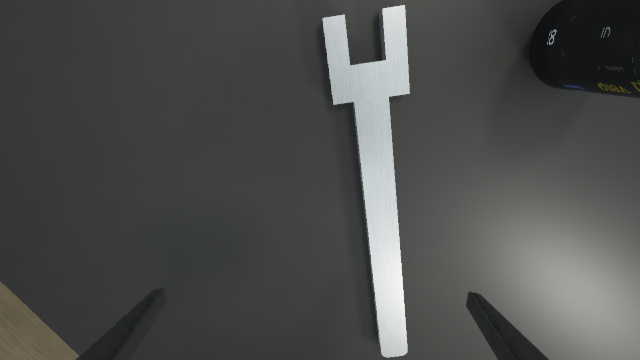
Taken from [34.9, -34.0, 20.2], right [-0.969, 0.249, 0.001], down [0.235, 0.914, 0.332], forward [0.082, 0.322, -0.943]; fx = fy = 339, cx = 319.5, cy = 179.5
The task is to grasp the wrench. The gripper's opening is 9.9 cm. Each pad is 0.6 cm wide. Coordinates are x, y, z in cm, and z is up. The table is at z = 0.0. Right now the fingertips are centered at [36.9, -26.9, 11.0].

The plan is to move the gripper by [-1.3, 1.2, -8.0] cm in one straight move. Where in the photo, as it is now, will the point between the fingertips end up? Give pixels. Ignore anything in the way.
[344, 214]

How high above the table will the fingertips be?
3.0 cm

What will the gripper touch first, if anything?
Nothing

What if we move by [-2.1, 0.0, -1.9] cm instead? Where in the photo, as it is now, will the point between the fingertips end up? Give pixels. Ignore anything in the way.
[372, 251]

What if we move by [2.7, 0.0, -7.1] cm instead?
[267, 220]

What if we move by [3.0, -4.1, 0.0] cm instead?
[184, 207]

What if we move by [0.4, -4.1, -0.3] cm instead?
[270, 183]
